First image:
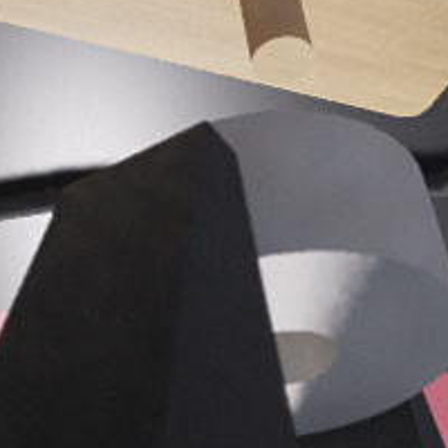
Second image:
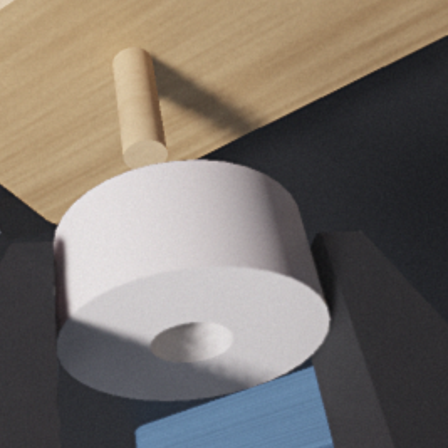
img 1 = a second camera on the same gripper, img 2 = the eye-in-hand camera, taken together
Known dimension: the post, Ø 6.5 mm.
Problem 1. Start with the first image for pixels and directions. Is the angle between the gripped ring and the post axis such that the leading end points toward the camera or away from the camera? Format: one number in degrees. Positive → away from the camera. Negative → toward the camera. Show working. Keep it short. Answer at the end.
If it were straight, the gripped ring would be seen about 54° from end-on
It's seen about 54° from end-on
Its rear end leans 54 - 54 = 0°
So: 0

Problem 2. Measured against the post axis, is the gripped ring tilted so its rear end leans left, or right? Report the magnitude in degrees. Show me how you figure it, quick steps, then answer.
Leading end at (257, 223)
10 mm back along its center line: (273, 315)
If it were straight, that would be at (272, 315)
The difference has a component of 0.9 px right
At about 11.69 px/mm, that's 0.9 / 11.69 = 0.1 mm
Its rear end leans asin(0.1 / 10) = 1° that way, so its leading end points left
So: Right, 1 deg

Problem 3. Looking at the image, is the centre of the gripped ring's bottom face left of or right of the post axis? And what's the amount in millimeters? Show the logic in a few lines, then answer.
Leading end at (257, 223), post at (282, 60)
Gap along the axis ≈ 19.7 mm
Pushed straight on, it lands at (231, 74)
Its miss has a component of 52.4 px left
Scale that way ≈ 9.69 px/mm
Offset = 52.4 / 9.69 = 5.4 mm
So: Left, 5.4 mm

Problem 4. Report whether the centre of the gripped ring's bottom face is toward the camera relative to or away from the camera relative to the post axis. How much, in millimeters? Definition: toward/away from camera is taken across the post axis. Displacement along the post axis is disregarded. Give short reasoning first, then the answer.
The first image: leading end at (257, 223), post at (282, 60)
The second image: leading end at (176, 241), post at (145, 155)
Let g be the gap along the axis, d the offset away from the first image's camera, and s the offset to the right in the first image
s ≈ -5.4 mm
In the first image it looks 14.0 mm out along the axis: 0.7 g + 0.71 d + 0.03 s = 14.0
In the second image it looks 11.1 mm out along the axis: 0.73 g - 0.33 d + 0.59 s = 11.1
Solving: g = 19.8 mm, d = 0.5 mm
So: Away, 0.5 mm

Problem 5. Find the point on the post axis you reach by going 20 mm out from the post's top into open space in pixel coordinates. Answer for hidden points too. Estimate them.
(315, 212)

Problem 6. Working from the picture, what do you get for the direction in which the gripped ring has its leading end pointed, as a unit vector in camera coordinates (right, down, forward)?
[-0.07, -0.78, 0.62]

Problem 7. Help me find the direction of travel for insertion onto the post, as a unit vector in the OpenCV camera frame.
[-0.06, -0.78, 0.62]

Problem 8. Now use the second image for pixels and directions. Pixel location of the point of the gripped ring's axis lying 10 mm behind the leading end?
(186, 310)

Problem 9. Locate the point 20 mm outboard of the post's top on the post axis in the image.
(161, 267)

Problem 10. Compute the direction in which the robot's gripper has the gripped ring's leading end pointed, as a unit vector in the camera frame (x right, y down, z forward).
[-0.05, -0.78, 0.62]

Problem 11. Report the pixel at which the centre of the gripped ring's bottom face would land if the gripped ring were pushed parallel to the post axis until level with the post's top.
(158, 130)

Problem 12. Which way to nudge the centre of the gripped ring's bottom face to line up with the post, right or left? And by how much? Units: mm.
Left, 2.4 mm

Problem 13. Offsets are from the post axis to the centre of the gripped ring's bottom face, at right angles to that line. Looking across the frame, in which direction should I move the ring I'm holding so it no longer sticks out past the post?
To the left.
